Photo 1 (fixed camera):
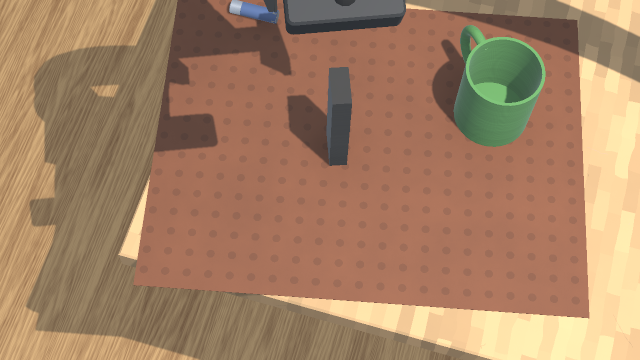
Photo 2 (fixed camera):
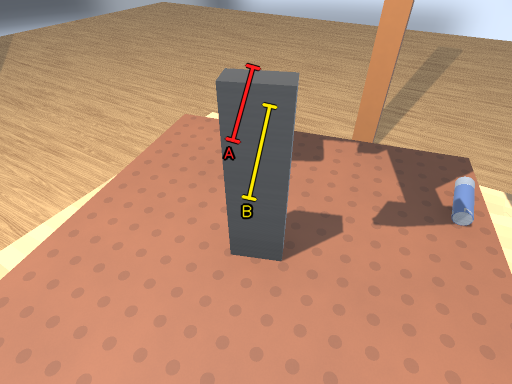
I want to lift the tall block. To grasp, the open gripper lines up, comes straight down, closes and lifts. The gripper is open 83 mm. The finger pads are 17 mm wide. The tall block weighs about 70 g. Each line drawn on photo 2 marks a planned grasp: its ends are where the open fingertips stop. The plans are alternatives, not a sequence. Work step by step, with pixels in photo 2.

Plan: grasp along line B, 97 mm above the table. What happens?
Open fingertips: (249, 198) and (269, 105)
Way in: clear.
The fingers overlap it by 28 mm from their tips.
Width at the pads: 19 mm
Once gripped, the pads press on it head-on.
Weight: about 70 g
Center of mass: (258, 181), 3 mm horizontally from the middle of where it's gripped
The pads can hold that.
Answer: It's held firmly, and lifts cleanly.

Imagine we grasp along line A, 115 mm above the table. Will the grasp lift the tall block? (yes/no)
Open fingertips: (232, 140) and (252, 67)
Way in: clear.
The fingers overlap it by 9 mm from their tips.
Width at the pads: 18 mm
Once gripped, the pads press on it head-on.
Weight: about 70 g
Center of mass: (258, 181), 6 mm horizontally from the middle of where it's gripped
The pads can hold that.
Answer: yes
